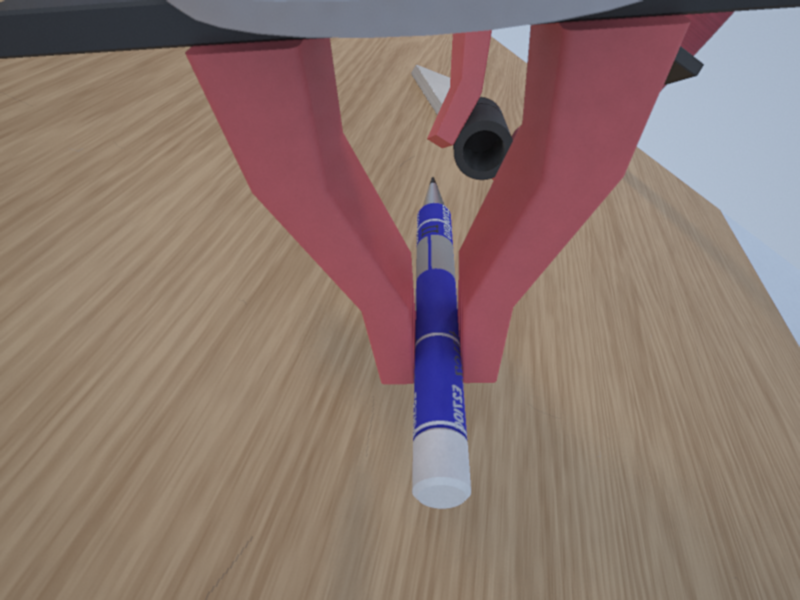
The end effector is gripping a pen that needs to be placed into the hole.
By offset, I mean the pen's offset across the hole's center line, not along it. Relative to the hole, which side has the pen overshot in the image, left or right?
Left
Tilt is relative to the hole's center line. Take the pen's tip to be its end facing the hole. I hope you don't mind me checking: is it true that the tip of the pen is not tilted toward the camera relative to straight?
No
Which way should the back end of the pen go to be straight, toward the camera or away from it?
Toward the camera, by 9°.
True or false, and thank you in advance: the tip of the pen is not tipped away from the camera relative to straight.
True
